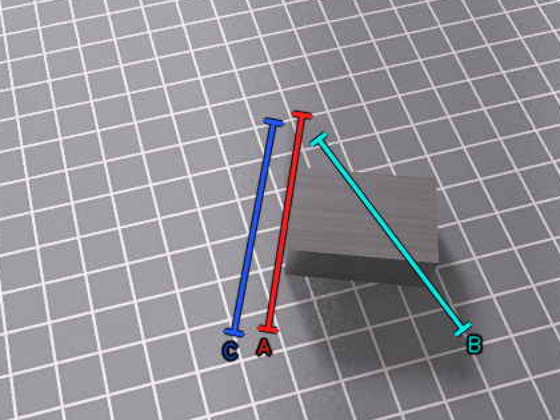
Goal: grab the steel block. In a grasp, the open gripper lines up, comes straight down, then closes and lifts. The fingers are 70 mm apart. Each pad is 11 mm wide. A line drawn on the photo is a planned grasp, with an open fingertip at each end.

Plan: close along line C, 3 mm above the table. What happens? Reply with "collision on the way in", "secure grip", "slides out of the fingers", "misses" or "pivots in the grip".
misses
